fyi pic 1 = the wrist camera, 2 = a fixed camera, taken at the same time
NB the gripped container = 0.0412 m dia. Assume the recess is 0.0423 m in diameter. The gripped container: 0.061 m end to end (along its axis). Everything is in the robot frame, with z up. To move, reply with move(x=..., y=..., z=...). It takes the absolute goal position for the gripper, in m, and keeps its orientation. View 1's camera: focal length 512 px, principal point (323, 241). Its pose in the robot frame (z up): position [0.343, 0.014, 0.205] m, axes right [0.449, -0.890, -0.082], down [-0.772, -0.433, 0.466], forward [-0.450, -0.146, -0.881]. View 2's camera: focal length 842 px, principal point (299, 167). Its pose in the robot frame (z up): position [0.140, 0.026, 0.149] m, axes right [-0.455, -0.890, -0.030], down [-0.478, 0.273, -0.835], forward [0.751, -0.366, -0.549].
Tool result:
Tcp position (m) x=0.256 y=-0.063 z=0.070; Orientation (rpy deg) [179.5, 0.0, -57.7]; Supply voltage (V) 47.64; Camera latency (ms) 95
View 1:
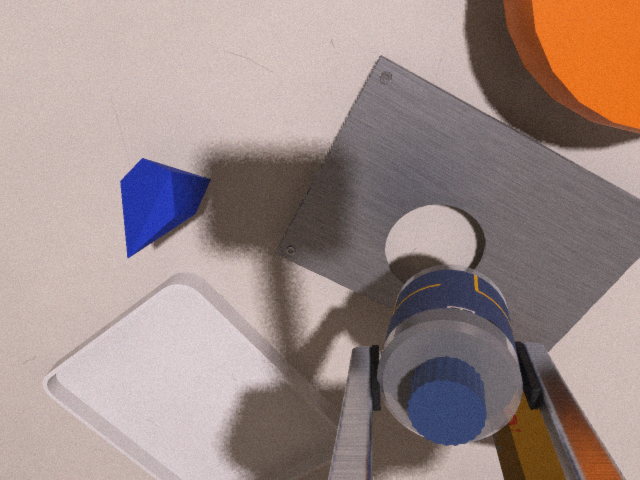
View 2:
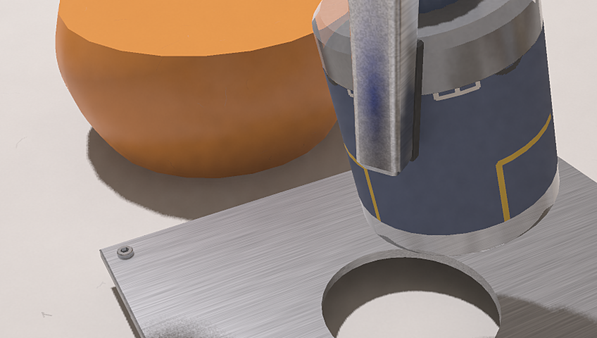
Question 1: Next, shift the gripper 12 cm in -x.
move(x=0.136, y=-0.063, z=0.070)

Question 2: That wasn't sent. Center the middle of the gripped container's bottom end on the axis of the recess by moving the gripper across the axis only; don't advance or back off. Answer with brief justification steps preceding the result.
Now at x=0.256 y=-0.063 z=0.070
Move by x=0.007 y=0.006 z=0.000
x: 0.256 + 0.007 = 0.263
y: -0.063 + 0.006 = -0.057
z: 0.070 + 0.000 = 0.070
Answer: move(x=0.263, y=-0.057, z=0.070)
